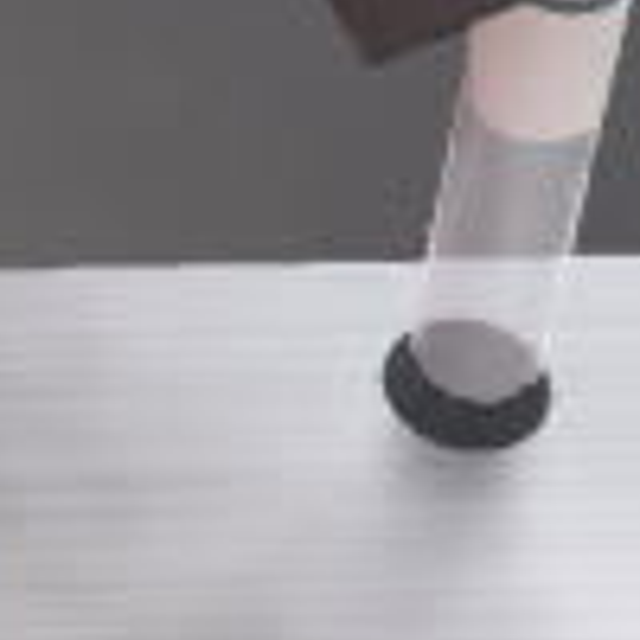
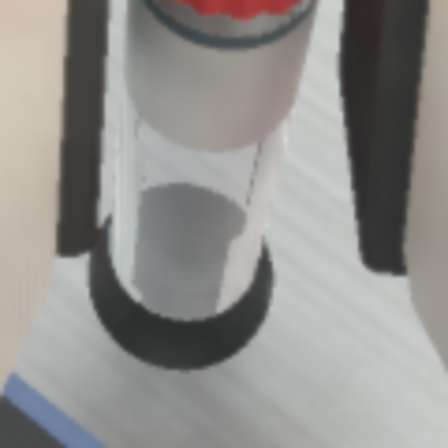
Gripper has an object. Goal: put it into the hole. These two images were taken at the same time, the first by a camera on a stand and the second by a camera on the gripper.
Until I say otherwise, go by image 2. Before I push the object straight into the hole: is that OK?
Yes. It's lined up and straight, so push it straight in.
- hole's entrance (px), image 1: (466, 384)
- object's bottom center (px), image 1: (476, 351)
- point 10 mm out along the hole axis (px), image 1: (485, 298)
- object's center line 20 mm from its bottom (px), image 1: (515, 173)
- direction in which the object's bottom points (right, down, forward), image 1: [0.04, 0.69, 0.72]
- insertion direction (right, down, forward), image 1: [0.03, 0.69, 0.72]
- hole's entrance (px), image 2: (180, 274)
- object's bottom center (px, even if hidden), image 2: (183, 249)
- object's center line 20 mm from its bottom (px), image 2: (201, 130)
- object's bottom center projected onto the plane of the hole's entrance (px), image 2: (180, 270)
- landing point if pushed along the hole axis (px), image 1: (469, 386)
